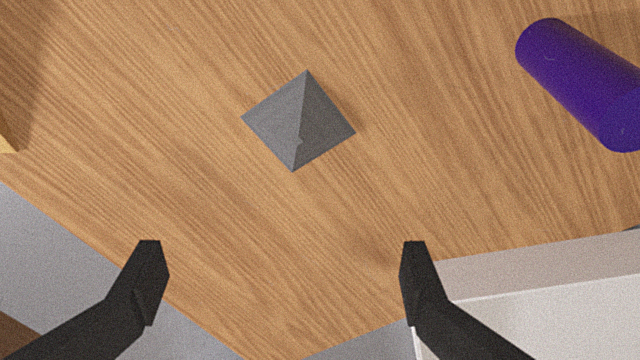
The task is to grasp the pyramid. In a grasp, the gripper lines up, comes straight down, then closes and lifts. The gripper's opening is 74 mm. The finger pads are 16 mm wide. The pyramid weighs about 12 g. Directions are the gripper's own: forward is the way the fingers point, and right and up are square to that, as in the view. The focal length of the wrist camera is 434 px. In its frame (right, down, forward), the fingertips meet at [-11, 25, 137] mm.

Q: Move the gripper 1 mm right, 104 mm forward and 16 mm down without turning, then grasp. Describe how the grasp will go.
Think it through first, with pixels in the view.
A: Open fingertips: [228, 136] and [367, 137]
Their height above the table: 12 mm
Way in: clear.
The fingers overlap it by 6 mm from their tips.
They meet a corner or a slope.
That's too steep for friction to hold.
Answer: It slips out of the fingers as they lift.

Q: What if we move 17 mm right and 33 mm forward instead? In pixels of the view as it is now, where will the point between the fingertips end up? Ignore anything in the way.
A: [333, 195]

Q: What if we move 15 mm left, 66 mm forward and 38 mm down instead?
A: [264, 215]
